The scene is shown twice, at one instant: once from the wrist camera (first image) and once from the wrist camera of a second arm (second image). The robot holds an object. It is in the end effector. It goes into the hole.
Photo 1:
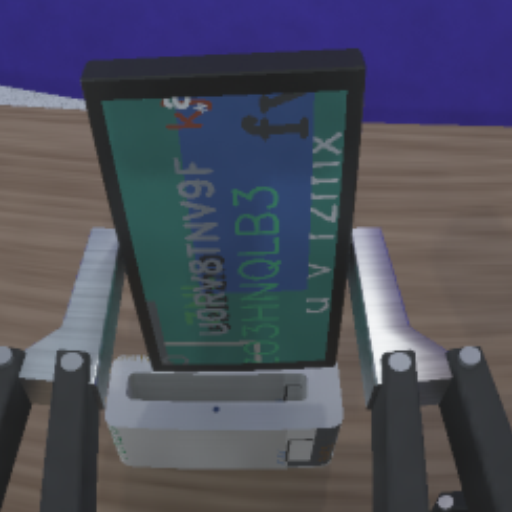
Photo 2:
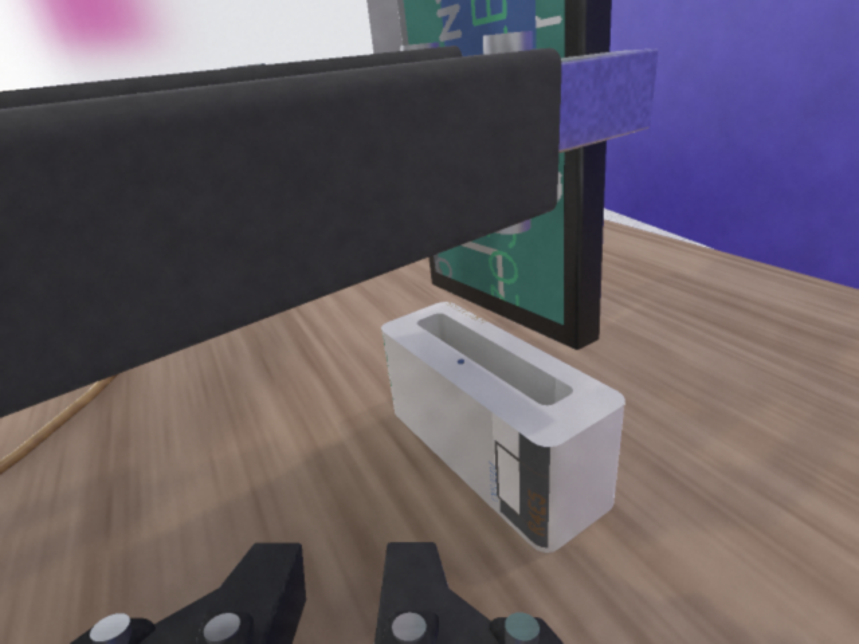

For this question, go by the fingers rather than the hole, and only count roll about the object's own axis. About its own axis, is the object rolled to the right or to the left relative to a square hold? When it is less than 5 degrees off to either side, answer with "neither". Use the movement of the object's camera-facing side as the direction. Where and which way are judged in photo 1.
neither

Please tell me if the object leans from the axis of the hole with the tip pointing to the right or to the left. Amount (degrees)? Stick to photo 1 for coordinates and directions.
right, 2 degrees

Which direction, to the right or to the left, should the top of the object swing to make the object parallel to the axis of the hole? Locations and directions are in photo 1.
right

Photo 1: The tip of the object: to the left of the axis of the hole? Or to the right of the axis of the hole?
right

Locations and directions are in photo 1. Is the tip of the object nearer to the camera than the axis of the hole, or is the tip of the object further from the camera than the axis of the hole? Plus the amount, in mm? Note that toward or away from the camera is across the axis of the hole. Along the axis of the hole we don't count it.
nearer, 0.3 mm
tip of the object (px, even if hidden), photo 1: (243, 361)
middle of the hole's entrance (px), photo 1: (216, 388)
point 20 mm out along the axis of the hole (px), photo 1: (214, 355)
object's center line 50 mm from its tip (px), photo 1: (236, 255)
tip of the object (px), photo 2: (502, 308)
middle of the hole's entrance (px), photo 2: (484, 351)
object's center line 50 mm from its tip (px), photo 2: (490, 89)
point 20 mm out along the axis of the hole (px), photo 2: (480, 285)
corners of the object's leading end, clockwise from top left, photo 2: (432, 284), (450, 278), (598, 339), (577, 350)
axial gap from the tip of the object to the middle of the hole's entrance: 16.6 mm
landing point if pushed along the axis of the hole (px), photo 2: (504, 363)
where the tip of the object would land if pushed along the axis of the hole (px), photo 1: (243, 387)

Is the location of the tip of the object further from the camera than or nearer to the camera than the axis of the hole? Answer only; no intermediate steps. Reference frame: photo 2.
nearer

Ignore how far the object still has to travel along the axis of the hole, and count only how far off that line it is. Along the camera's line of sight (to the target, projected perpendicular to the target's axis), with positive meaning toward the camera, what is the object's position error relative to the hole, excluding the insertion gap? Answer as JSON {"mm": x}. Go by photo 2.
{"mm": 6.5}
